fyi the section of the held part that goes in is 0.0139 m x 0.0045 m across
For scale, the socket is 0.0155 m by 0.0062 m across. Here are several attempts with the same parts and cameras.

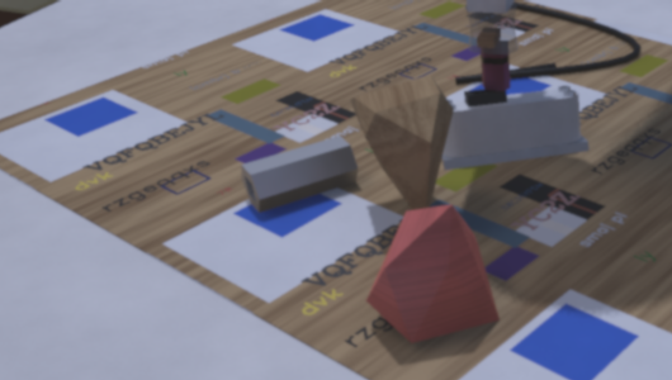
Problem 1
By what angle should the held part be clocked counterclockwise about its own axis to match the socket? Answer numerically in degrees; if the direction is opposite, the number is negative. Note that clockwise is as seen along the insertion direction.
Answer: 25
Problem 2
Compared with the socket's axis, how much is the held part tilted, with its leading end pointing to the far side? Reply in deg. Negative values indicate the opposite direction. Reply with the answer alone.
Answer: 10
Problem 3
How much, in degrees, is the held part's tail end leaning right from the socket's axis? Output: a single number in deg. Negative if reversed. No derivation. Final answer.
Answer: 1

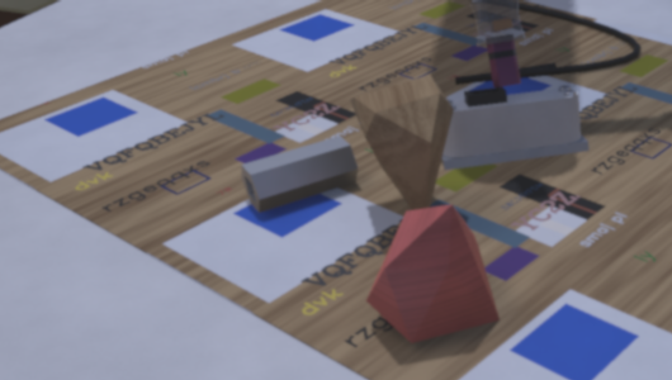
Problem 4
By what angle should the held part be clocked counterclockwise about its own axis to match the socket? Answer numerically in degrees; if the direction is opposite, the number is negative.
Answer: 0
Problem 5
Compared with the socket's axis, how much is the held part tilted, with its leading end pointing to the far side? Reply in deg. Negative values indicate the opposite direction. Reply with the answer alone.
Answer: -11
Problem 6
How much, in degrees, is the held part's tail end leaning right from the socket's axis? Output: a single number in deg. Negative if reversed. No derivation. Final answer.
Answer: -5

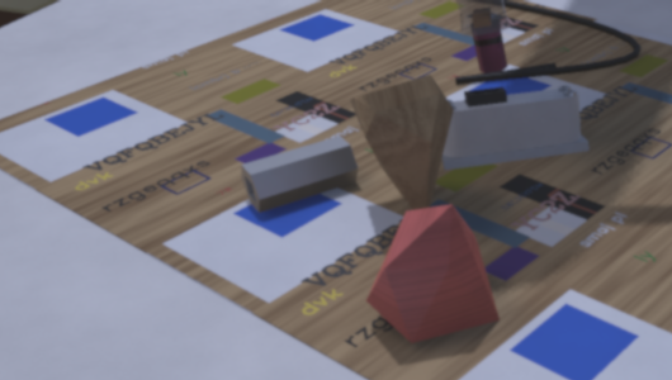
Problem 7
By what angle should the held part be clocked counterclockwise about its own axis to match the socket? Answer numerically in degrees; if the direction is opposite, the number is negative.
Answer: 14
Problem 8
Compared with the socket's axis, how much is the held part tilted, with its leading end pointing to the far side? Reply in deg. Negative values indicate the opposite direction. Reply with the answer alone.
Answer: 8
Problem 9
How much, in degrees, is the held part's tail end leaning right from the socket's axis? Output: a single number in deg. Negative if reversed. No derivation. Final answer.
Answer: -6

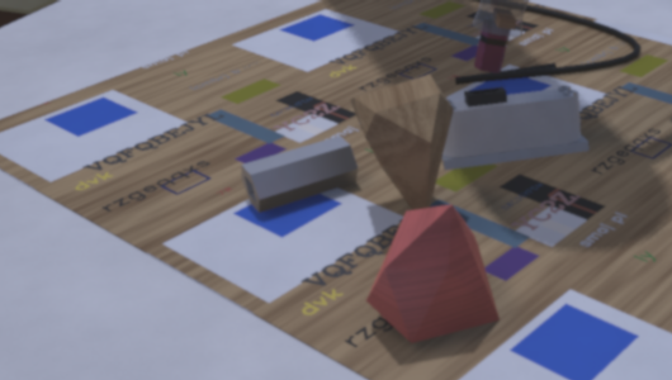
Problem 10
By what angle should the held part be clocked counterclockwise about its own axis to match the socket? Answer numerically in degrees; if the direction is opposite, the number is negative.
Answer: -1
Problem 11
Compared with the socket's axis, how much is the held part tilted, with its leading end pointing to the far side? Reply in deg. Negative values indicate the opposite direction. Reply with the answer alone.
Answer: 9
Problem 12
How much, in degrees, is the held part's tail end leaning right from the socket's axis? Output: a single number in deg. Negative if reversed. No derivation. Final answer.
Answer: 17

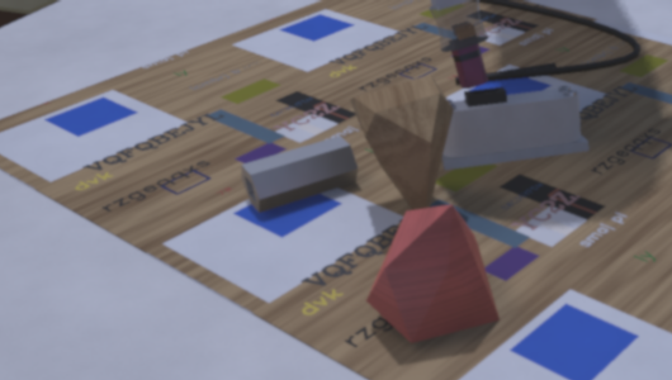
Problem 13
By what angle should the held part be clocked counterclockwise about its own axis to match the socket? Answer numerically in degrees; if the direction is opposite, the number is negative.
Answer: -3
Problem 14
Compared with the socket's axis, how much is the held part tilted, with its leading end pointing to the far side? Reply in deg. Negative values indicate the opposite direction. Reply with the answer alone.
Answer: 2
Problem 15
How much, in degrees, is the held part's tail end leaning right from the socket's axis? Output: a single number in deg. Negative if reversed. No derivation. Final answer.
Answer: -9
